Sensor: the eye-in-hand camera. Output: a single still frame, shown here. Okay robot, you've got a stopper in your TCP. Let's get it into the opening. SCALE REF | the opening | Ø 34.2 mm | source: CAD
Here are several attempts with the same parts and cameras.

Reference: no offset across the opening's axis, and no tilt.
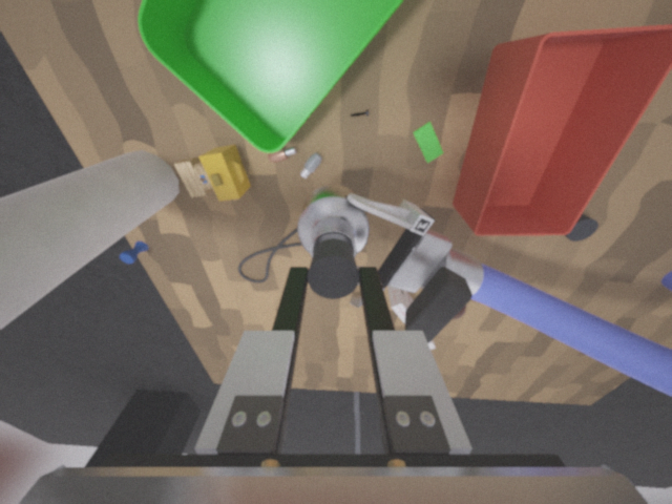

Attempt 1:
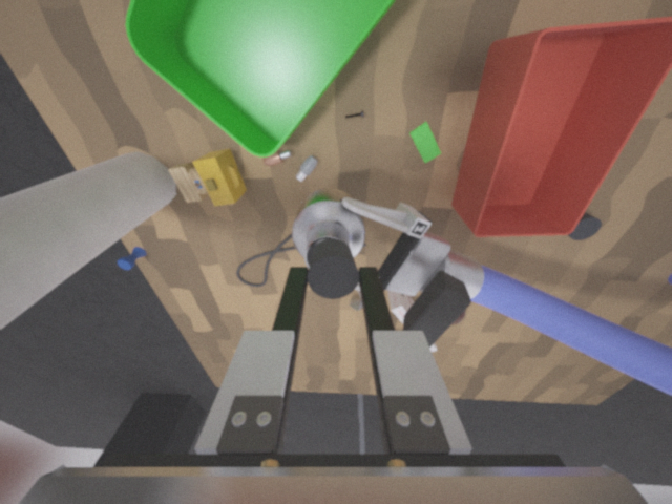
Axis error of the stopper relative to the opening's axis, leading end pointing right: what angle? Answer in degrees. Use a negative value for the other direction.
-2
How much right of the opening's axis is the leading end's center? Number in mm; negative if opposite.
3.3
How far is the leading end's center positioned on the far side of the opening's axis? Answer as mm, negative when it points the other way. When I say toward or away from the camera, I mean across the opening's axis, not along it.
-2.0
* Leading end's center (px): (332, 256)
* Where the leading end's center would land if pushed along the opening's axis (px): (332, 256)

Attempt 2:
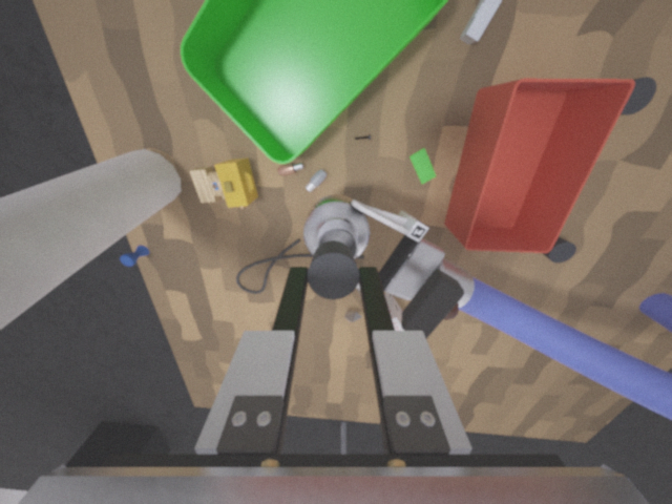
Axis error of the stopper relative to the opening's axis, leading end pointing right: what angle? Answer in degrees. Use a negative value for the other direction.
0
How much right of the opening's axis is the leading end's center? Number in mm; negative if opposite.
-4.1
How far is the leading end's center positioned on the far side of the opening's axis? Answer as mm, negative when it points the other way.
0.0
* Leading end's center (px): (333, 259)
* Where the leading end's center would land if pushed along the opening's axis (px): (332, 248)

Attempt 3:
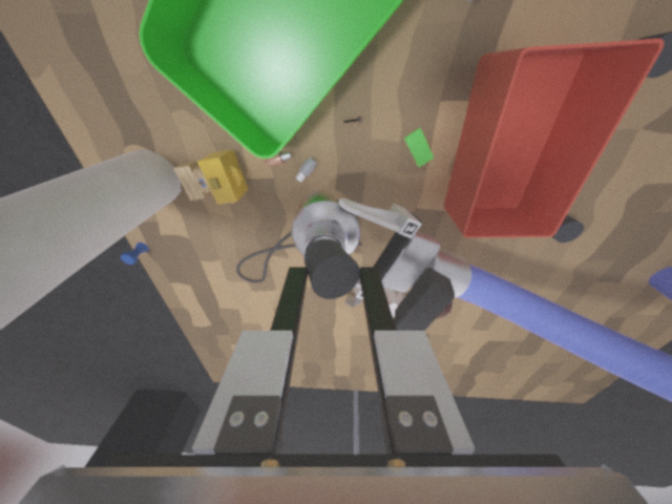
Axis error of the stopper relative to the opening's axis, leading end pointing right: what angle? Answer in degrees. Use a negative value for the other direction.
-19
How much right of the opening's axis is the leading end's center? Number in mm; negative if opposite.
-0.6
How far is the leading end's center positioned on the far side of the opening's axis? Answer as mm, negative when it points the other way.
-7.0
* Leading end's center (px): (323, 257)
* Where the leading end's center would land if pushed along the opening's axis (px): (324, 247)

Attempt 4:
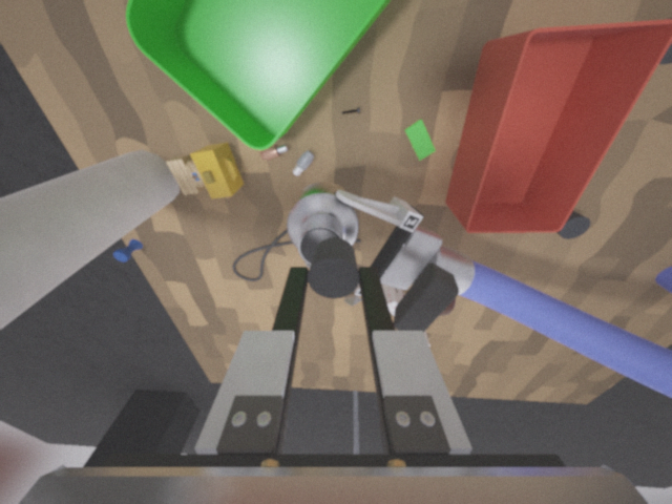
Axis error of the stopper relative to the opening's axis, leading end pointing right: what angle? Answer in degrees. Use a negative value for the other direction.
2
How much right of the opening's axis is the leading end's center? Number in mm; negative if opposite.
11.4
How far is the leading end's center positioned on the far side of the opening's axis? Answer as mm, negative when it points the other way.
0.7
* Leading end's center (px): (334, 254)
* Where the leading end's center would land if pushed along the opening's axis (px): (334, 249)

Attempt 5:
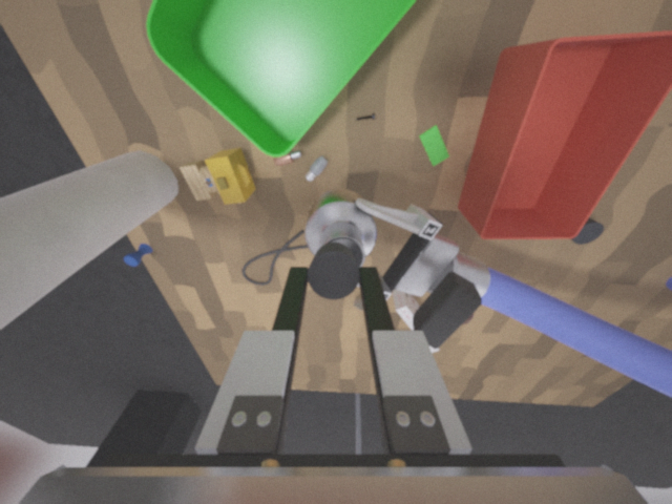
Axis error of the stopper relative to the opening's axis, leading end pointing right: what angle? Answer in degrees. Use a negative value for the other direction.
1
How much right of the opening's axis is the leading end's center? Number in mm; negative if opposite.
-6.8
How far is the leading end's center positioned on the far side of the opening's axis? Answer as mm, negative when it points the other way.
0.2
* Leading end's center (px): (334, 261)
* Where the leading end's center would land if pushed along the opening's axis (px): (334, 258)

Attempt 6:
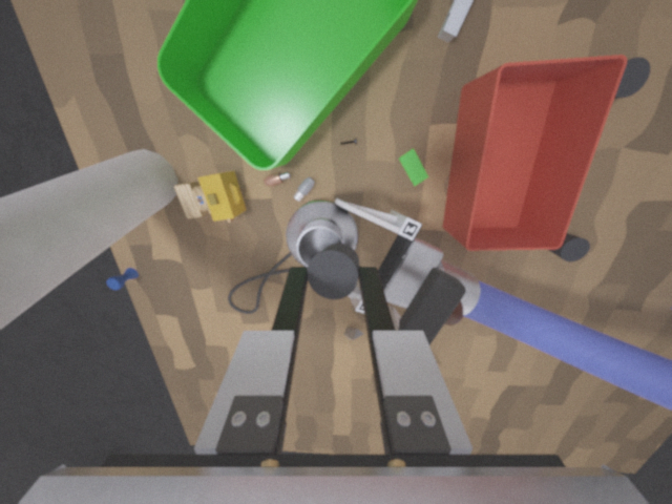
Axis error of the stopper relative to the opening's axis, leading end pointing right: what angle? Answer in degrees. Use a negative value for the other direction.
11
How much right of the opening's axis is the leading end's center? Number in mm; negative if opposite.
16.5
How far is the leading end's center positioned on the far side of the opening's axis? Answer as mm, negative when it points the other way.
9.2
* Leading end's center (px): (339, 262)
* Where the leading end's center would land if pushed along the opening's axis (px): (339, 260)

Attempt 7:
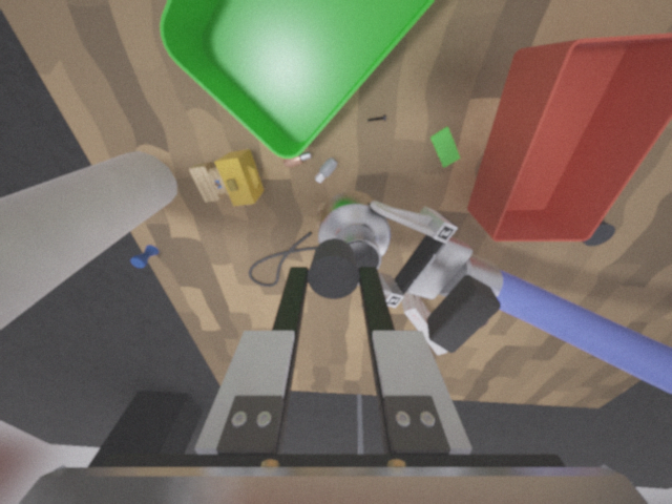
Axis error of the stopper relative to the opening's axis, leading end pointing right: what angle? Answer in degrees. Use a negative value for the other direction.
1
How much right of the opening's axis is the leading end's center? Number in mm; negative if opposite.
-18.9
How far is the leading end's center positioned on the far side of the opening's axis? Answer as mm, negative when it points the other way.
-7.0
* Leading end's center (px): (334, 256)
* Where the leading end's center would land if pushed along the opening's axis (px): (334, 255)
